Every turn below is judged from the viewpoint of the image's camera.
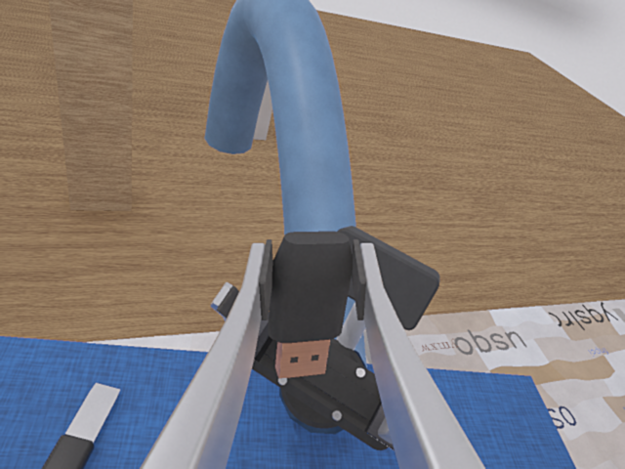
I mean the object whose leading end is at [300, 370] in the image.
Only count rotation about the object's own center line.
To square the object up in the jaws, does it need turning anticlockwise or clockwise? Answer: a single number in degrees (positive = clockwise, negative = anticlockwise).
16
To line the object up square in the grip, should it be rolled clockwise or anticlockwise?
Clockwise
